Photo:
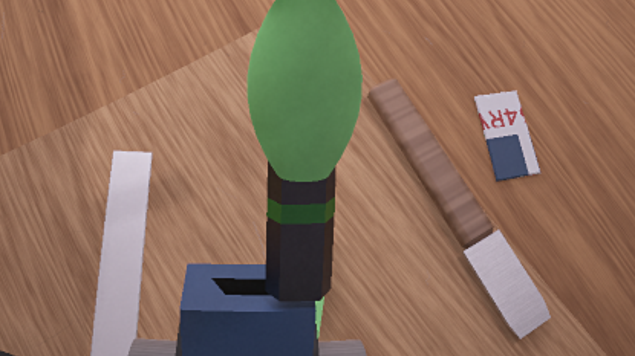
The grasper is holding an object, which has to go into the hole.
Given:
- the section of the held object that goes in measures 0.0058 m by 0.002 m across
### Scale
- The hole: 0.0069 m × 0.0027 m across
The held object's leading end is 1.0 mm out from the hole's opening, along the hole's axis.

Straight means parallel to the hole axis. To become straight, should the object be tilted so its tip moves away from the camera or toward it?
It should be tilted so its tip moves away from the camera.

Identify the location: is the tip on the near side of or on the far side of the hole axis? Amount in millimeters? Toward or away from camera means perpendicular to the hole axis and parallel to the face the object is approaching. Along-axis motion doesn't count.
3 mm to the near side

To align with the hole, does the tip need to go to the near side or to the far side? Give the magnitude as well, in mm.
3 mm to the far side

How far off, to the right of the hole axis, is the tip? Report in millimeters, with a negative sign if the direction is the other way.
5

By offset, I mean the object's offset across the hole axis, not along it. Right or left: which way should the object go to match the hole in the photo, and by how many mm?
Left, 5 mm
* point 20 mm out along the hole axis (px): (249, 82)
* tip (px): (299, 296)
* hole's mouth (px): (248, 286)
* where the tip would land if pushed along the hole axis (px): (298, 305)
